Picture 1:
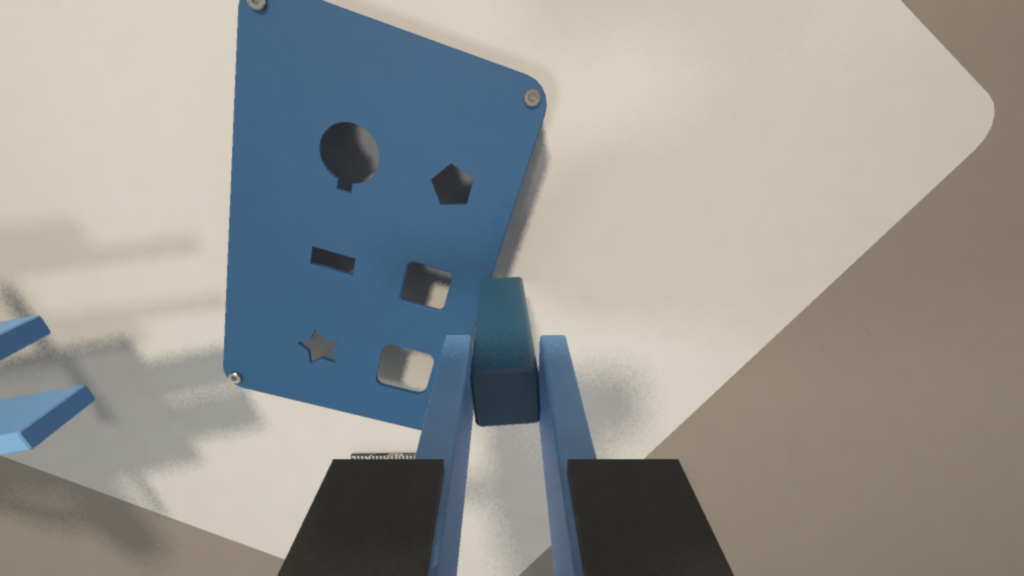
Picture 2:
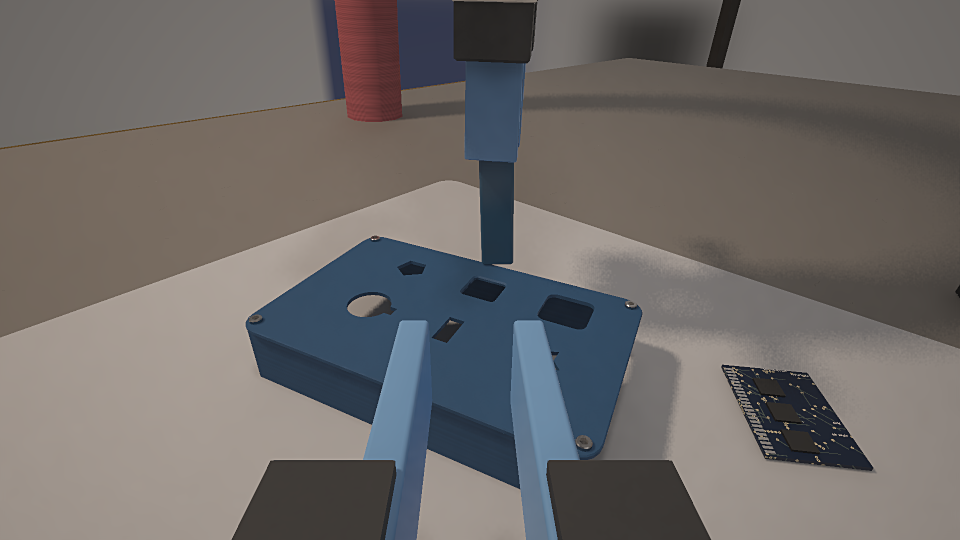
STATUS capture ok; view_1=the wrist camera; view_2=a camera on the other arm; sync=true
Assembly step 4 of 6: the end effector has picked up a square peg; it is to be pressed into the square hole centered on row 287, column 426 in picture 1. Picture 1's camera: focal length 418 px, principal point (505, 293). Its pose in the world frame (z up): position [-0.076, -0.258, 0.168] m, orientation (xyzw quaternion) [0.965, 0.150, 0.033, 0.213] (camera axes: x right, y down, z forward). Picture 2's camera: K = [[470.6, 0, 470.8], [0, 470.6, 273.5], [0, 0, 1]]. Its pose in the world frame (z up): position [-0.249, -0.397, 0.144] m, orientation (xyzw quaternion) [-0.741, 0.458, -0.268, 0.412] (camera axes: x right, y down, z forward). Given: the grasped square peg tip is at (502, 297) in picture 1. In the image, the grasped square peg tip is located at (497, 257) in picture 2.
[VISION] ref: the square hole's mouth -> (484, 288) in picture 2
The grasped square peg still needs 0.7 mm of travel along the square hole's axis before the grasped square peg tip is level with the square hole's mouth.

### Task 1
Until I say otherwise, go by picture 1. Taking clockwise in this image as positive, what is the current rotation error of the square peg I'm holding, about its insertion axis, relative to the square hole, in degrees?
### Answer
-21.7°
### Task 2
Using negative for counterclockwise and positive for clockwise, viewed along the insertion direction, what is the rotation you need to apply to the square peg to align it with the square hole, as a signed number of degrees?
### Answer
+21.7°
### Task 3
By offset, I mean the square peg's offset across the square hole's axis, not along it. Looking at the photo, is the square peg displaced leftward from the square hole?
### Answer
No
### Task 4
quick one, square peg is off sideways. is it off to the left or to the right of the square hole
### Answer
to the right
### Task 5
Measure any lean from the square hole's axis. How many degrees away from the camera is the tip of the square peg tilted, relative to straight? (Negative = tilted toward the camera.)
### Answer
3.5°
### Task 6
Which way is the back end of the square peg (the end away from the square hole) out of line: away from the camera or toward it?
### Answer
Toward it
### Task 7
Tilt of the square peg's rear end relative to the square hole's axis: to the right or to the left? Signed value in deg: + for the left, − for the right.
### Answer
-0.3
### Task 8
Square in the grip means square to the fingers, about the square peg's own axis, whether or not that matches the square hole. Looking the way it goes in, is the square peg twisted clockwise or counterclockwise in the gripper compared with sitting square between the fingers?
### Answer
It's twisted counterclockwise in the gripper.
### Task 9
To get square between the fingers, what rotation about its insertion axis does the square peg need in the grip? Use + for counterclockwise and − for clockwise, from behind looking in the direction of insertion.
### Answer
-4.0°
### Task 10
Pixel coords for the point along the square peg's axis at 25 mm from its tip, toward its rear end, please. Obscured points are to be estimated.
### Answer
(503, 327)
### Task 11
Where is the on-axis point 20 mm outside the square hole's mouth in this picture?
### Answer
(415, 312)
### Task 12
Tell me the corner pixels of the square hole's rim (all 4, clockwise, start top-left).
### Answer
(409, 261), (453, 274), (442, 312), (399, 300)
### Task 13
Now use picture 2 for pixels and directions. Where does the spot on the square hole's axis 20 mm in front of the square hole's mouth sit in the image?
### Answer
(485, 249)
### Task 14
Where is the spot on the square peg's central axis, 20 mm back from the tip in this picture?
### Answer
(497, 220)
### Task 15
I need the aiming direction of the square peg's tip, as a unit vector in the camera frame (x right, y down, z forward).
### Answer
[0.04, 0.87, 0.49]
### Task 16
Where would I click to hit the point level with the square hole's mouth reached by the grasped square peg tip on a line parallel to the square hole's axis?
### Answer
(497, 258)
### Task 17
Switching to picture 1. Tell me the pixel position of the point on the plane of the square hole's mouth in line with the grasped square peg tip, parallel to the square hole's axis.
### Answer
(502, 296)
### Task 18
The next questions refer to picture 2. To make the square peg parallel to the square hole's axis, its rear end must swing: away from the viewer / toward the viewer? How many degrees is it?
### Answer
1.4° toward
